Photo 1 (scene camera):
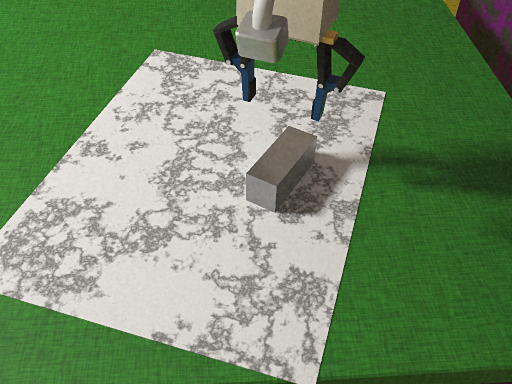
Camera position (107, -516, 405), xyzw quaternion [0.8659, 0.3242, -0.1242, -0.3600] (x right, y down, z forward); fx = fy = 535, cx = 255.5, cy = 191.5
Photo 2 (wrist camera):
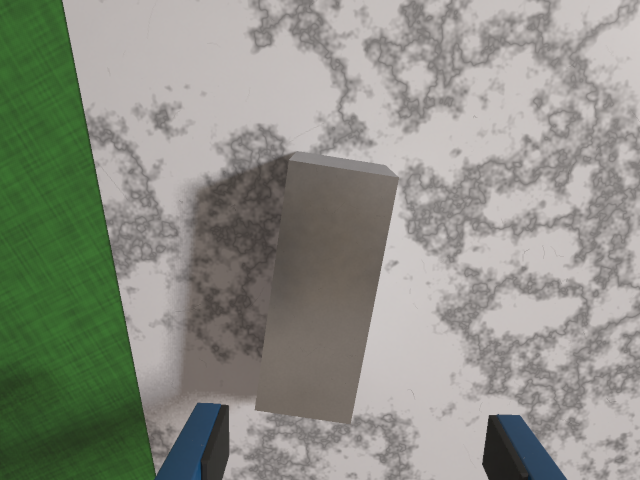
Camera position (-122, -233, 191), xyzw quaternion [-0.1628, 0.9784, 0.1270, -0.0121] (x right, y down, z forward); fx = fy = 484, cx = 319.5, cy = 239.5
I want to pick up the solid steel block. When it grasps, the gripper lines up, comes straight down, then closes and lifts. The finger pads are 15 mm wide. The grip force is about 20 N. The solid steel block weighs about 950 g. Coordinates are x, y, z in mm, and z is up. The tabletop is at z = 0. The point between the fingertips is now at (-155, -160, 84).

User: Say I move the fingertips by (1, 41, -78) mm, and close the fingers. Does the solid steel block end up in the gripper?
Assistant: No
